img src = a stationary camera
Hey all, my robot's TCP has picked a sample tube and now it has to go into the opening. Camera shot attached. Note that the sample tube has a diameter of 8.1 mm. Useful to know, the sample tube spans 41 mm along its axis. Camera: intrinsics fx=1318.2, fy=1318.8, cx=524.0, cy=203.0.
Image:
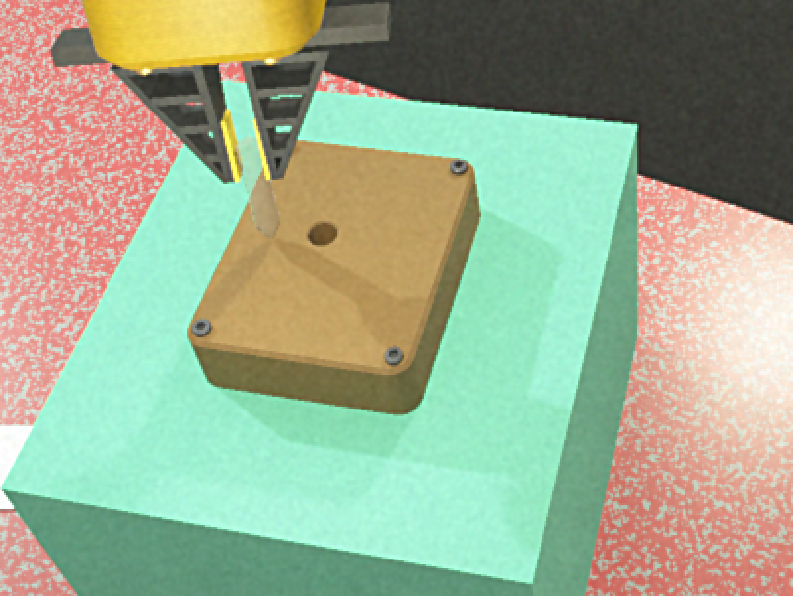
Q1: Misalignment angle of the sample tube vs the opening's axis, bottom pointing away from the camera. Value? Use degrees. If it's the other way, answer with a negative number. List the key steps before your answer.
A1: Bottom at [271, 236]
30 mm back along its center line: [254, 172]
If it were straight, that would be at [250, 172]
The difference has a component of 1.1 px toward the camera
At about 2.34 px/mm, that's 1.1 / 2.34 = 0.5 mm
Its top leans asin(0.5 / 30) = 1° that way, so its bottom points away from the camera
Answer: 1
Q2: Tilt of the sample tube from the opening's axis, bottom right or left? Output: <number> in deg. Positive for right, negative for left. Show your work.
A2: Bottom at [271, 236]
30 mm back along its center line: [254, 172]
If it were straight, that would be at [250, 172]
The difference has a component of 4.3 px right
At about 3.38 px/mm, that's 4.3 / 3.38 = 1.3 mm
Its top leans asin(1.3 / 30) = 2° that way, so its bottom points left
Answer: -2
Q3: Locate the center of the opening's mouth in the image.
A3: [322, 233]
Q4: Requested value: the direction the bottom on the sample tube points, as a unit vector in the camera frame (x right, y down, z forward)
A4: [0.02, 0.66, 0.75]
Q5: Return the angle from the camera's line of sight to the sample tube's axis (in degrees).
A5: 42°
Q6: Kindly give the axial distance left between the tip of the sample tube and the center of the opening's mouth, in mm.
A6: 1.2 mm
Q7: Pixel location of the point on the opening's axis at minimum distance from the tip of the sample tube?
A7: [321, 230]
